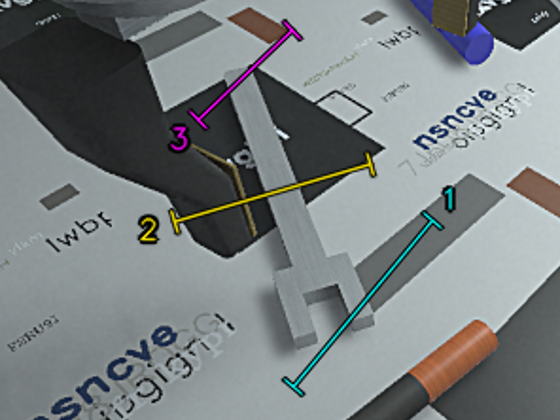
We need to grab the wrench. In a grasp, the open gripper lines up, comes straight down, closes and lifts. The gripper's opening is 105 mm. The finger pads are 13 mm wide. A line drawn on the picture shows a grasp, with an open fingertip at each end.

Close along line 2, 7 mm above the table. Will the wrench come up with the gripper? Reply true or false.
true
